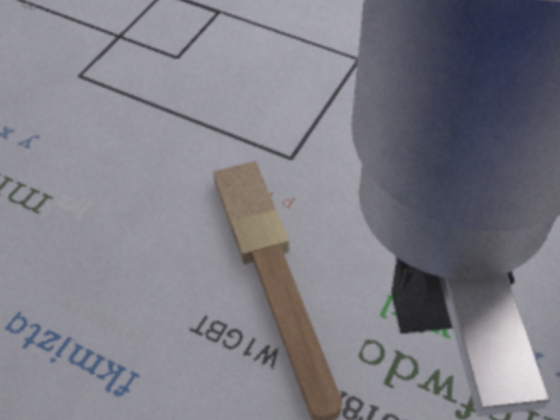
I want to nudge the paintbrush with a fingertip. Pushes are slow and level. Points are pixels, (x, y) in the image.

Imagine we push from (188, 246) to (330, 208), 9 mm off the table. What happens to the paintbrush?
It slides, and turns clockwise by about 40° (seen from above).
